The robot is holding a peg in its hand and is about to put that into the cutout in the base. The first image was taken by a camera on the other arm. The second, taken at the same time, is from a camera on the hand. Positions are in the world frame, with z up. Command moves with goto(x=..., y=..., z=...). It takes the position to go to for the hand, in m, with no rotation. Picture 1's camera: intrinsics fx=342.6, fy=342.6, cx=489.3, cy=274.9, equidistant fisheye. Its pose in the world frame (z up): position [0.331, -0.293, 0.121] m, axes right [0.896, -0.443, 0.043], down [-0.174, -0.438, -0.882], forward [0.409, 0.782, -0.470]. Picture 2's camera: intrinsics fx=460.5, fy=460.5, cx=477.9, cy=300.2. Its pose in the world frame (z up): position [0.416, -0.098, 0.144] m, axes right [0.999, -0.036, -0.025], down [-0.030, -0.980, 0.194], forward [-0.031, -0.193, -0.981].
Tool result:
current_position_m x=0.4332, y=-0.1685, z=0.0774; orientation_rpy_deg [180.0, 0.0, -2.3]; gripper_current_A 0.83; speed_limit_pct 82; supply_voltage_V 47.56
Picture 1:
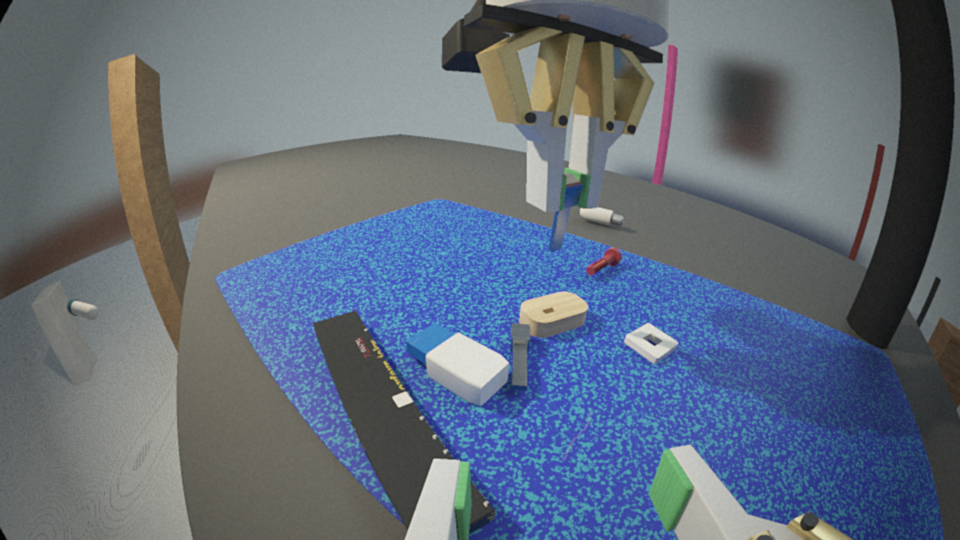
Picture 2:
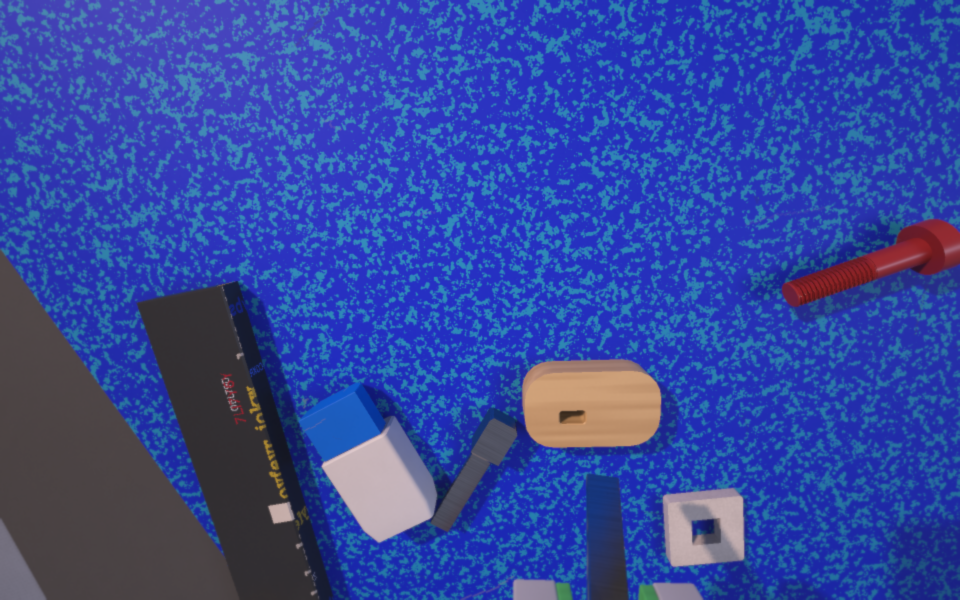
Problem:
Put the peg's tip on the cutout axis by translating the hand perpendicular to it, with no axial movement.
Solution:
goto(x=0.4333, y=-0.1715, z=0.0774)
